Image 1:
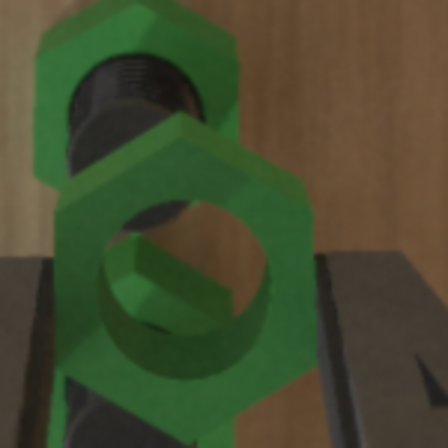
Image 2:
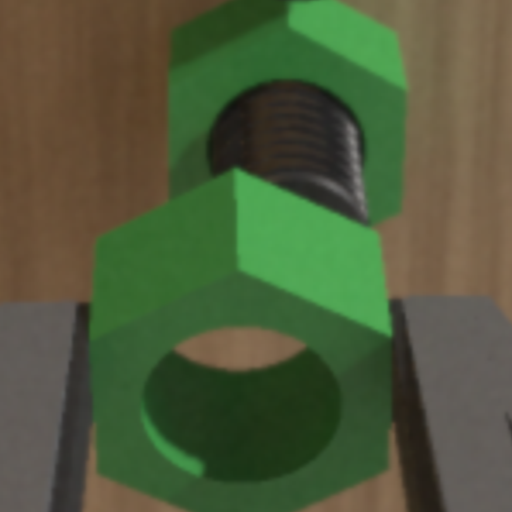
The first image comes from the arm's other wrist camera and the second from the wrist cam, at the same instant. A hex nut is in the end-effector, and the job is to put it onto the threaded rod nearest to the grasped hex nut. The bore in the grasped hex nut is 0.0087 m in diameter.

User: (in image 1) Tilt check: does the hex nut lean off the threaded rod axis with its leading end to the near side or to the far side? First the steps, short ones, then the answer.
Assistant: If it were straight, the hex nut would be seen about 22° from end-on
It's seen about 15° from end-on
Its back end leans 22 - 15 = 7° to the near side, so its leading end points to the far side
=> far side
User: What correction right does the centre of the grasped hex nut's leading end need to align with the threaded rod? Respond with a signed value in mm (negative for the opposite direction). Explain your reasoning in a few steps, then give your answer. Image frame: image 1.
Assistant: Leading end at (184, 251), threaded rod at (133, 168)
Gap along the axis ≈ 7.2 mm
Pushed straight on, it lands at (183, 203)
Its miss has a component of 50.8 px right
Scale that way ≈ 17.47 px/mm
Offset = 50.8 / 17.47 = 2.9 mm
=> -2.9
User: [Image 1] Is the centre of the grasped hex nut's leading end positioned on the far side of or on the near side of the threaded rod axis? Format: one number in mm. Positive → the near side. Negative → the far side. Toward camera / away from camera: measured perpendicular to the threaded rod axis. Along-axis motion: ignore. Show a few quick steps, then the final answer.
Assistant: Image 1: leading end at (184, 251), threaded rod at (133, 168)
Image 2: leading end at (238, 295), threaded rod at (293, 243)
Let g be the gap along the axis, d the offset away from image 1's camera, and s the offset to the right in image 1
s ≈ 2.9 mm
In image 1 it looks 4.1 mm out along the axis: 0.33 g + 0.94 d - 0.04 s = 4.1
In image 2 it looks 2.1 mm out along the axis: 0.55 g - 0.83 d - 0.08 s = 2.1
Solving: g = 7.2 mm, d = 2.0 mm
=> -2.0
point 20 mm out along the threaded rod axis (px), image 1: (123, 317)
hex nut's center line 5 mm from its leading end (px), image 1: (184, 279)
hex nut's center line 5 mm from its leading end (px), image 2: (240, 375)
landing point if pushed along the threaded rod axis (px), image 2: (235, 208)
